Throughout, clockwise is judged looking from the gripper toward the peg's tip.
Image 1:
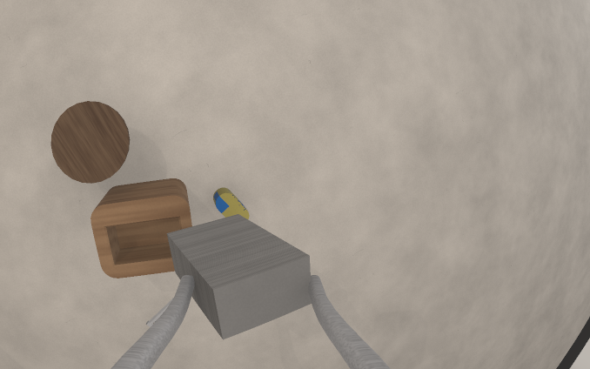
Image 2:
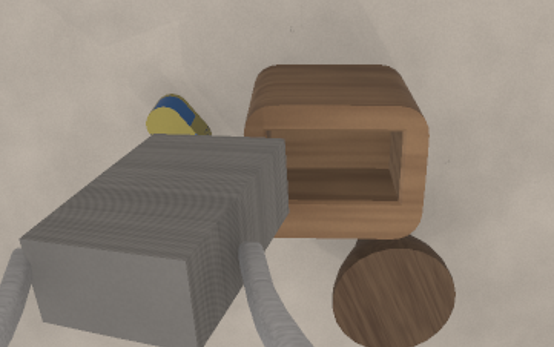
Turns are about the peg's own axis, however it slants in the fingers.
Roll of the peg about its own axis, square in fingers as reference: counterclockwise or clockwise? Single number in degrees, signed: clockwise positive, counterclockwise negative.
-7.2
